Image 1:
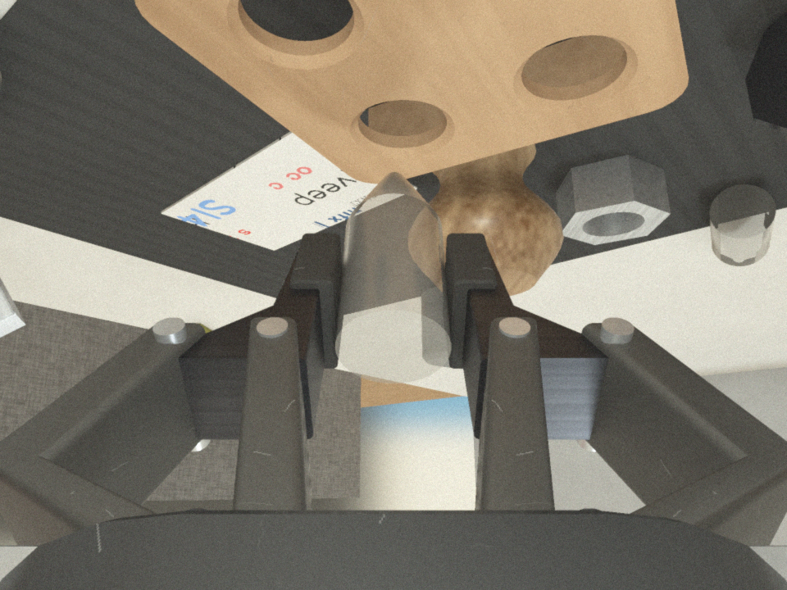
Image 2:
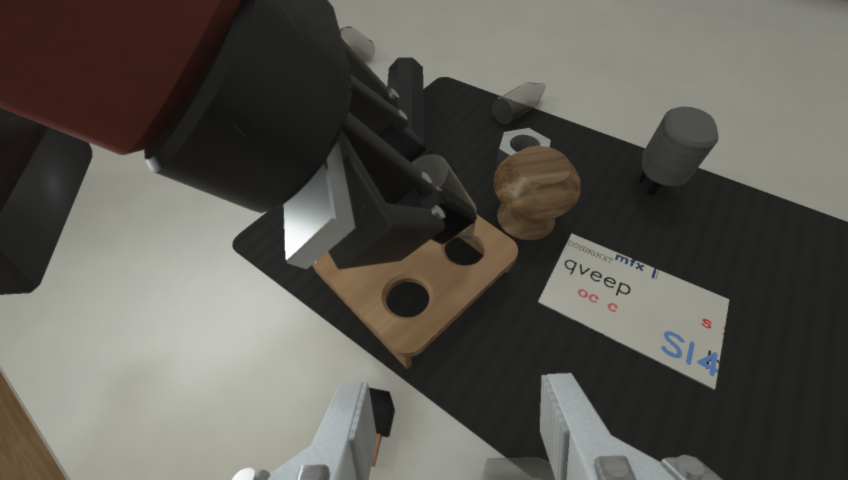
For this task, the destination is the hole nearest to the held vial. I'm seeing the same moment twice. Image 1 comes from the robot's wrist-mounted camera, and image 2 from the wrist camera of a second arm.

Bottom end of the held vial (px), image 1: x=394, y=181
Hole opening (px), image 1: x=402, y=131
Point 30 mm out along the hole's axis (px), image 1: x=403, y=247
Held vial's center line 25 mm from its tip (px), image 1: x=393, y=252
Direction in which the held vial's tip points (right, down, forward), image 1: [0.01, -0.72, 0.70]
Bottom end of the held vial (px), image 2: x=469, y=234
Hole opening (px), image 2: x=464, y=246
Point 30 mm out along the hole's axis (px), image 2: x=469, y=208
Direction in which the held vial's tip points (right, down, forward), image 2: [0.45, 0.43, 0.78]
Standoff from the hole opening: 13.0 mm
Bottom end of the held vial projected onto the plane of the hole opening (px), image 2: x=467, y=249
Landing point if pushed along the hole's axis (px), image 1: x=394, y=133
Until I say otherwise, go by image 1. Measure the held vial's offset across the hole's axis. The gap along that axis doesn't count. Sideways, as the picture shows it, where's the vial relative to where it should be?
Too far left
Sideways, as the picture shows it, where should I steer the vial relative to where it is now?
Further right
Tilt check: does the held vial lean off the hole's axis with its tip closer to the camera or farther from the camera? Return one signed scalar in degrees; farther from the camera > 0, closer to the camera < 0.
26
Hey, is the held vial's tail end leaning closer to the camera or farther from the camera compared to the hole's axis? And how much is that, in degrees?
26 degrees closer
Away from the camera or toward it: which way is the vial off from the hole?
away
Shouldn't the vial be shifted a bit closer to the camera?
Yes
